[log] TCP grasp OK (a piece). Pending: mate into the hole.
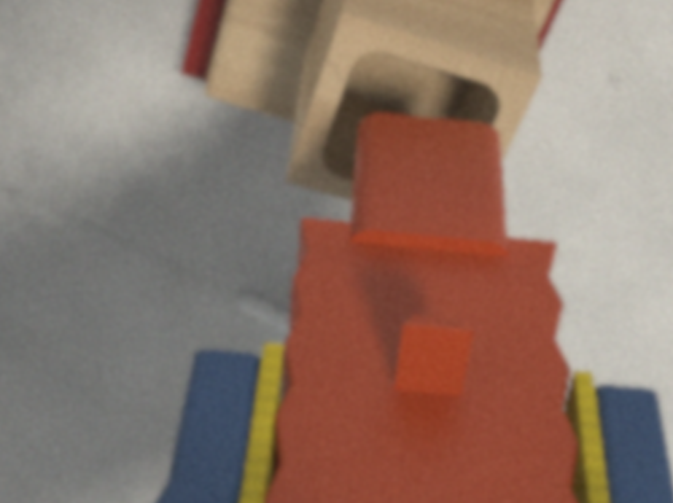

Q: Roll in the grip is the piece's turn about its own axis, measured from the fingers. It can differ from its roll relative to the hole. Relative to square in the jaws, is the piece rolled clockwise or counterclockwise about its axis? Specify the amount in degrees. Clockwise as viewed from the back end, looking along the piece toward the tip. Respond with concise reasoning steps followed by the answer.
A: Across its tip, its midline runs from [358, 168] to [489, 180]
Square in the fingers, that would run from [358, 168] to [489, 180]
So it's rolled about 0°
Answer: 0°

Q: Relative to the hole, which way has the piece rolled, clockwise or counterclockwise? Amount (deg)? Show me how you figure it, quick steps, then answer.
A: Across its tip, its midline runs from [358, 168] to [489, 180]
Matched to the hole, that would run from [361, 155] to [485, 192]
So it's rolled about 13° counterclockwise
Answer: Counterclockwise, 13°

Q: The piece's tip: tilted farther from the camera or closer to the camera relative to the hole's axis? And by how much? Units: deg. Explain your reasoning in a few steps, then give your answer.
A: If it were straight, the piece would be seen about 34° from end-on
It's seen about 34° from end-on
Its back end leans 34 - 34 = 0°
Answer: 0°
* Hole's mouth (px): [409, 131]
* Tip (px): [424, 174]
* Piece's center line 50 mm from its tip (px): [419, 477]
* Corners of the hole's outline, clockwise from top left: [359, 43], [508, 90], [454, 211], [314, 170]
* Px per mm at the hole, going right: 7.8
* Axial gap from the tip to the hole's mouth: 8.9 mm
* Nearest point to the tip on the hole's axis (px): [408, 171]
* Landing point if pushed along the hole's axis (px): [424, 135]
